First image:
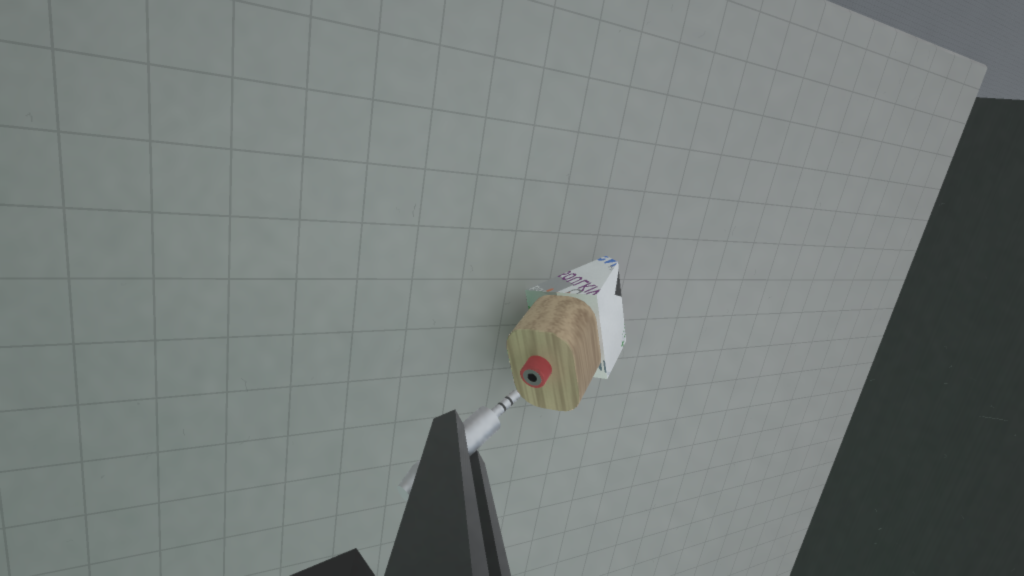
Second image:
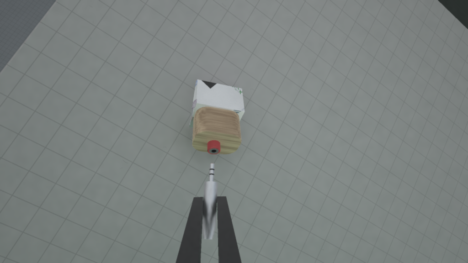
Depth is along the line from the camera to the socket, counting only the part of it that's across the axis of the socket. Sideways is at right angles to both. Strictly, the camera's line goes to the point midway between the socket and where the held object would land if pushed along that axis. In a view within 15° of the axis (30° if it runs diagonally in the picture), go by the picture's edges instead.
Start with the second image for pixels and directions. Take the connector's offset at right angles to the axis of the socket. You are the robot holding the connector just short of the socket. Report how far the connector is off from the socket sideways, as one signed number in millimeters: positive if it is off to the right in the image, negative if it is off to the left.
-1.3 mm

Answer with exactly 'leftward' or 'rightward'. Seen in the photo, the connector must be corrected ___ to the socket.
rightward

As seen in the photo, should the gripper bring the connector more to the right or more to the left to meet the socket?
It should bring it more to the right.

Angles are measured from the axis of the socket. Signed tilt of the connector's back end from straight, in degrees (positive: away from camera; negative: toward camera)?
+14°

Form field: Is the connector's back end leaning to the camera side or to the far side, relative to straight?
The back end leans 14° to the far side.

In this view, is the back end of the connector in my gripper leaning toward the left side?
Yes
